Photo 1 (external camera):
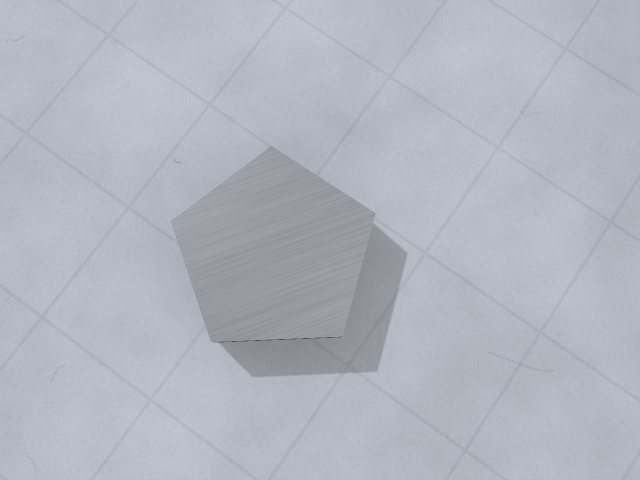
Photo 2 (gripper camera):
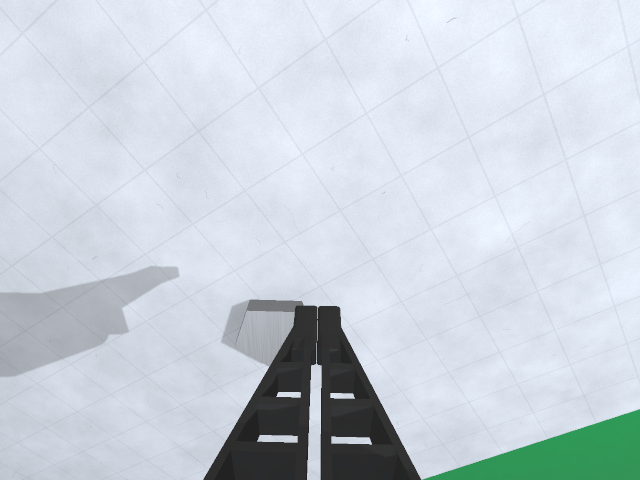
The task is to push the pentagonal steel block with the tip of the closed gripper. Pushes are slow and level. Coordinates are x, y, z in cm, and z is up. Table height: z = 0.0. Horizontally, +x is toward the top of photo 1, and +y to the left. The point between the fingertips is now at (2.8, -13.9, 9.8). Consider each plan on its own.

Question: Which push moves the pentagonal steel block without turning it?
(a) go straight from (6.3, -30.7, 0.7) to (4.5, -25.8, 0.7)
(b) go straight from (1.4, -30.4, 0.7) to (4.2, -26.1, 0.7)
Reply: (a)
